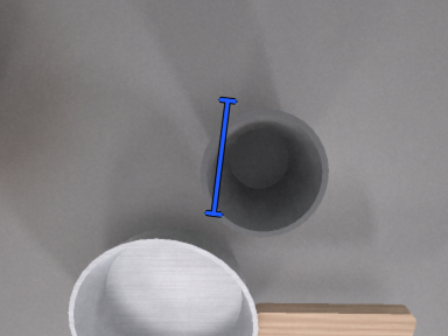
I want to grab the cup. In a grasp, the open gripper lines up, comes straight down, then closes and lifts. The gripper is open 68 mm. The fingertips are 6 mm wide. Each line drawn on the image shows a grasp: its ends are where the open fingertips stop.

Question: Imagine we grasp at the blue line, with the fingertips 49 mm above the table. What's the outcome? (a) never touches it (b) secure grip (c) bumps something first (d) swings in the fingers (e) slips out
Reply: e
